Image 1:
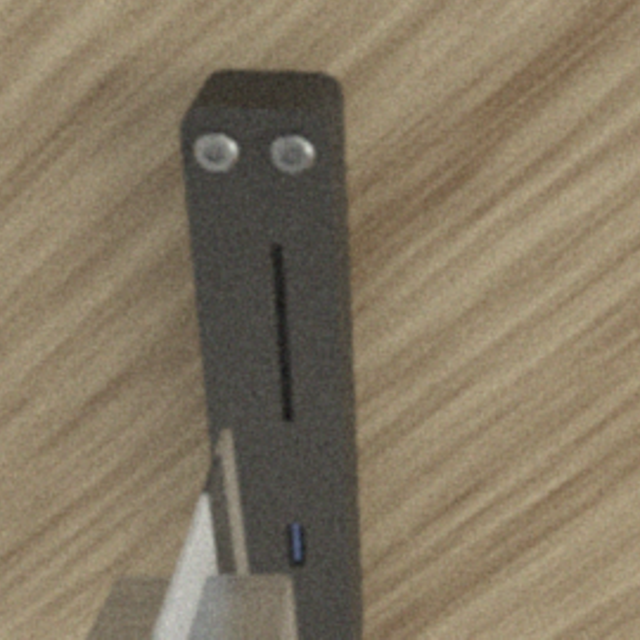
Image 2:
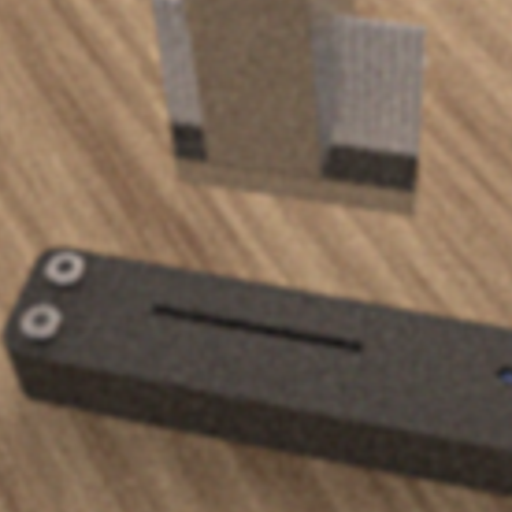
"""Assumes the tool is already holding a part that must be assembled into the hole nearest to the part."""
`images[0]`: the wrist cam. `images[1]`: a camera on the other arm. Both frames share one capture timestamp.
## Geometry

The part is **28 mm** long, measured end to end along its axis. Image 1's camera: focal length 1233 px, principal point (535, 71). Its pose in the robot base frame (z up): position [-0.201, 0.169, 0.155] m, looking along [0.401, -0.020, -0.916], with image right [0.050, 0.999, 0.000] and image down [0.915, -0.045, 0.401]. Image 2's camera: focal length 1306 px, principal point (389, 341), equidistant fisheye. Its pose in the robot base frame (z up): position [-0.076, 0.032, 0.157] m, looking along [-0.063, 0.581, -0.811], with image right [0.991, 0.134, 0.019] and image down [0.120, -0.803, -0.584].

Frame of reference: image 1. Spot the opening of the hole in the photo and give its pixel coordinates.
(282, 337)
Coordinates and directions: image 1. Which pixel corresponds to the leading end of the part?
(238, 526)
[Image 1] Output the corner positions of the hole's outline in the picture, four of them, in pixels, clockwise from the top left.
(270, 245), (281, 245), (292, 423), (282, 423)
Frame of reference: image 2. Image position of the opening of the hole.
(256, 327)
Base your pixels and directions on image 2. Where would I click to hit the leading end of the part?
(295, 196)
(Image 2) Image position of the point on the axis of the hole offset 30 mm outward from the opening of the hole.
(240, 171)
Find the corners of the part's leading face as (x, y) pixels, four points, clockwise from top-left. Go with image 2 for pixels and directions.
(182, 177), (413, 211), (412, 217), (180, 183)
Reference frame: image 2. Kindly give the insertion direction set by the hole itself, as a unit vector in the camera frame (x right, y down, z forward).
[-0.02, 0.58, 0.81]
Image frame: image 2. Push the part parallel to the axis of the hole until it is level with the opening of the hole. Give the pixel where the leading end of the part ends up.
(303, 337)
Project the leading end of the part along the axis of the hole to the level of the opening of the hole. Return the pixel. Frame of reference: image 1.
(283, 377)
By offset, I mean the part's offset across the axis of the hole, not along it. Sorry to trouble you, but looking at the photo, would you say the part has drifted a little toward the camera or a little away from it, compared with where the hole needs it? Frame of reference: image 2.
toward
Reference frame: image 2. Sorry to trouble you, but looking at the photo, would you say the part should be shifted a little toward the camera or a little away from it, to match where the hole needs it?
away
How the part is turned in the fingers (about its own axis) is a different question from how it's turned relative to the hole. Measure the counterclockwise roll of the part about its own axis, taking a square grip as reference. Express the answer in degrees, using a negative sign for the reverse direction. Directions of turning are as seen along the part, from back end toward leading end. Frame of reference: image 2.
0
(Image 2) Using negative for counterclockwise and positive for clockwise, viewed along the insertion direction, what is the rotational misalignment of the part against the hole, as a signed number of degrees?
-2°
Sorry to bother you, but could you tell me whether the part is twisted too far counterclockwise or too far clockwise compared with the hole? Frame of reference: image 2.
Counterclockwise
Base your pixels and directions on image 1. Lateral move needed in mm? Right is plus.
-1.7 mm
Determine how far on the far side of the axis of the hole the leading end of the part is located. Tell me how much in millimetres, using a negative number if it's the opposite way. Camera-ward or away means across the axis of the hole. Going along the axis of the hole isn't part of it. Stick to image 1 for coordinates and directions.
6.2
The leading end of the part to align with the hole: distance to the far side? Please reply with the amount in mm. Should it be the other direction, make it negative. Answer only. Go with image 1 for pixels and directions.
-6.2
